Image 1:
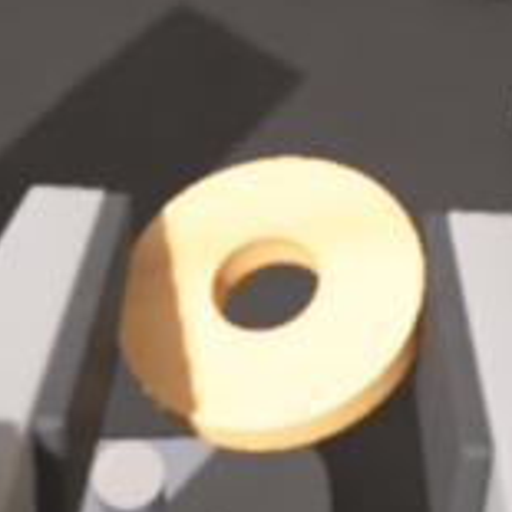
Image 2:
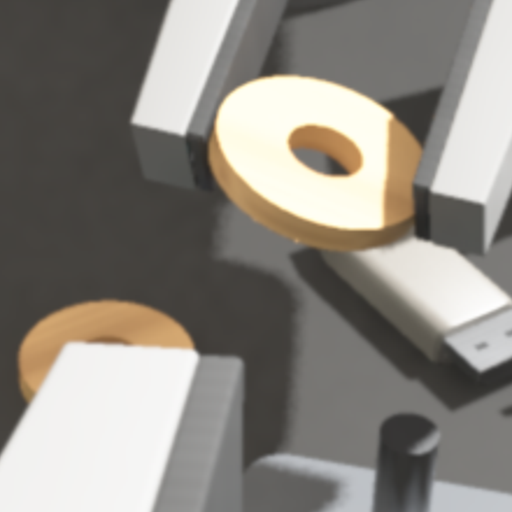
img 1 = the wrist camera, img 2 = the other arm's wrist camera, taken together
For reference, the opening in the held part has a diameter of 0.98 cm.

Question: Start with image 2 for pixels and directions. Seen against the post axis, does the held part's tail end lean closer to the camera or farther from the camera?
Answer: Closer
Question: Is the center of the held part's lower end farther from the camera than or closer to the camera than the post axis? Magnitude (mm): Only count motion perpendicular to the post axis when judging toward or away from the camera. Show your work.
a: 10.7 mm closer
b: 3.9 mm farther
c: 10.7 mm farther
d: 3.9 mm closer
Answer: Image 2: leading end at [315, 175], post at [409, 433]
Image 1: leading end at [275, 307], post at [128, 474]
Let g be the gap along the axis, d the offset away from image 2's camera, and s the offset to the right in image 2
s ≈ -14.5 mm
In image 2 it looks 29.5 mm out along the axis: 0.74 g + 0.68 d + 0.02 s = 29.5
In image 1 it looks 11.9 mm out along the axis: 0.43 g - 0.91 d + 0.02 s = 11.9
Solving: g = 36.7 mm, d = 3.9 mm
Final answer: b
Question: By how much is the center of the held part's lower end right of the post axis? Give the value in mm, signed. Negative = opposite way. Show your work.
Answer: Leading end at [315, 175], post at [409, 433]
Gap along the axis ≈ 36.9 mm
Pushed straight on, it lands at [299, 403]
Its miss has a component of 112.0 px left
Scale that way ≈ 7.7 px/mm
Offset = 112.0 / 7.7 = 14.5 mm
Final answer: -14.5
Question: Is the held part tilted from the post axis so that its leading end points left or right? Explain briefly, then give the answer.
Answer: Leading end at [315, 175]
10 mm back along its center line: [341, 113]
If it were straight, that would be at [319, 107]
The difference has a component of 21.9 px right
At about 8.49 px/mm, that's 21.9 / 8.49 = 2.6 mm
Its tail end leans asin(2.6 / 10) = 15° that way, so its leading end points left
Final answer: Left
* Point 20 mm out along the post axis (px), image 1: [117, 385]
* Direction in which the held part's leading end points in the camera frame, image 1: [0.24, 0.65, 0.72]
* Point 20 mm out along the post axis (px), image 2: [422, 314]
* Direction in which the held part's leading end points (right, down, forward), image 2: [-0.34, 0.73, 0.59]
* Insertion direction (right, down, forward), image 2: [-0.09, 0.80, 0.59]
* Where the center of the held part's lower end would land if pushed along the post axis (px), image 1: [263, 488]
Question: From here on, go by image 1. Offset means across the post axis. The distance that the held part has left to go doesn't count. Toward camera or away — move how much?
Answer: 2.4 mm away from the camera.
